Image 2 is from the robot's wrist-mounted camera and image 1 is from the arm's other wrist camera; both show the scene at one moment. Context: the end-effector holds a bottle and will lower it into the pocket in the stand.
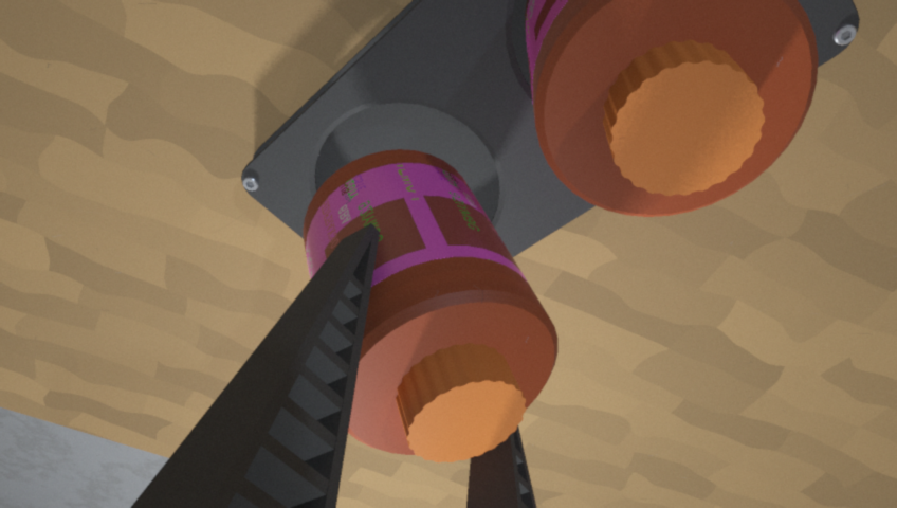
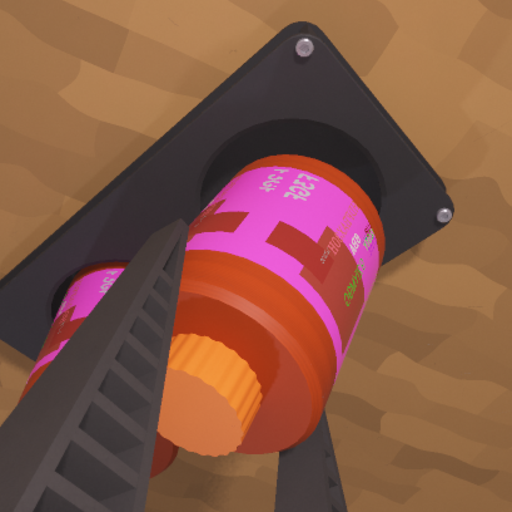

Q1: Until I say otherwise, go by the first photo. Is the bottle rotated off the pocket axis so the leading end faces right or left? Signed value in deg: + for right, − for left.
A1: -20
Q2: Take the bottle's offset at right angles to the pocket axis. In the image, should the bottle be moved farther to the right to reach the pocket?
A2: Yes
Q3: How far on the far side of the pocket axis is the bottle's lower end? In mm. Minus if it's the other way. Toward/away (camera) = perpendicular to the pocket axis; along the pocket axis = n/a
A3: 3.0
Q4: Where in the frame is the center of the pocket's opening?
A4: (406, 191)
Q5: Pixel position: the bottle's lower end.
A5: (390, 224)
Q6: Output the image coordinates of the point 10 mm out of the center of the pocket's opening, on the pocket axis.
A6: (403, 206)
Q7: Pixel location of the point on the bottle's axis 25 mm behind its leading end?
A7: (407, 268)
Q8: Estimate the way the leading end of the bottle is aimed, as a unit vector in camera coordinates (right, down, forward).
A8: [-0.29, -0.59, 0.75]
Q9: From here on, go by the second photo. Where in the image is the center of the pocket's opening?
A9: (290, 208)
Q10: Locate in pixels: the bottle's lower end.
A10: (301, 230)
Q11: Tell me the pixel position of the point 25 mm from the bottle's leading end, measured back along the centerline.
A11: (275, 271)
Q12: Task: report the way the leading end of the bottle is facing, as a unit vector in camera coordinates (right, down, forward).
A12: [0.38, -0.54, 0.76]
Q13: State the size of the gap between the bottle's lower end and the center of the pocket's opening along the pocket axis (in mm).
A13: 18.2
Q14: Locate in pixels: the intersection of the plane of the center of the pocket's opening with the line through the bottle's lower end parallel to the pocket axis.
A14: (299, 203)
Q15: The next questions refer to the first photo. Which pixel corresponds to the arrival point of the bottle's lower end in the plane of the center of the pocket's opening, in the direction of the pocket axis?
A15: (397, 196)
